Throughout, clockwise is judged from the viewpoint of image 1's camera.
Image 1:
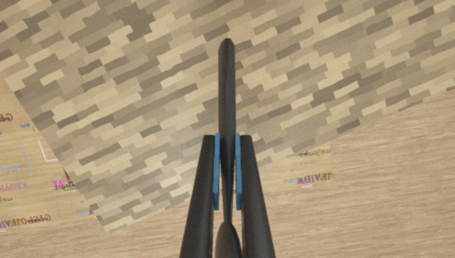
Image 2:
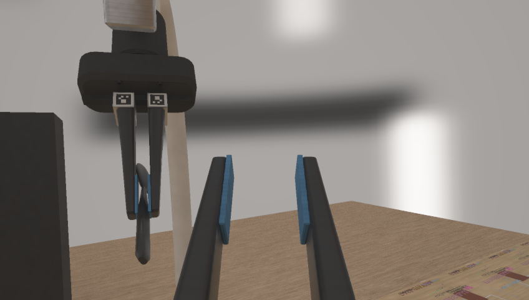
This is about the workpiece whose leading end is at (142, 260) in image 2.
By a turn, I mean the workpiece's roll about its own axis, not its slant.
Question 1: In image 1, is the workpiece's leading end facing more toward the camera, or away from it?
away
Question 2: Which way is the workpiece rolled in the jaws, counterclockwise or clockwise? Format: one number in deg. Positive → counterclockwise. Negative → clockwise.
-27
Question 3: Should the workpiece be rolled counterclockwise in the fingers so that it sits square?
yes
